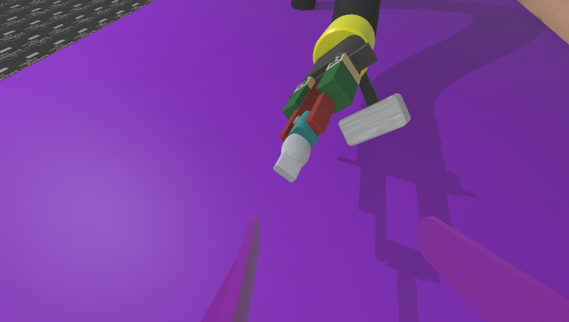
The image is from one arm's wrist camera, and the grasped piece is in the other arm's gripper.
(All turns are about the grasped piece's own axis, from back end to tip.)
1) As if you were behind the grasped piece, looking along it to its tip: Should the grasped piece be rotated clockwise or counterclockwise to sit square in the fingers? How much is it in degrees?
Counterclockwise, 16 degrees

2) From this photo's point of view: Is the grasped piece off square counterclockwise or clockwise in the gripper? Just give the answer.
Counterclockwise

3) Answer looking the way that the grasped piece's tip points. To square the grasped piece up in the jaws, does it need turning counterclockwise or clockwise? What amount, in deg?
Counterclockwise, 16 degrees
